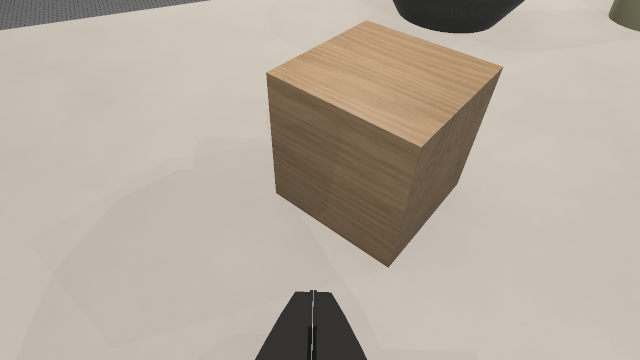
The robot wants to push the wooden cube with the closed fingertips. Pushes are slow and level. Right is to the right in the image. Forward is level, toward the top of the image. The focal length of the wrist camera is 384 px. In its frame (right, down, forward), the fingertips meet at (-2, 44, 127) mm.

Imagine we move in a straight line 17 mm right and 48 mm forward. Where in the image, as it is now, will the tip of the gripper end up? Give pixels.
(354, 205)

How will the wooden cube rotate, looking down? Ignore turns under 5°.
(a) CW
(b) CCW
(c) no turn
c
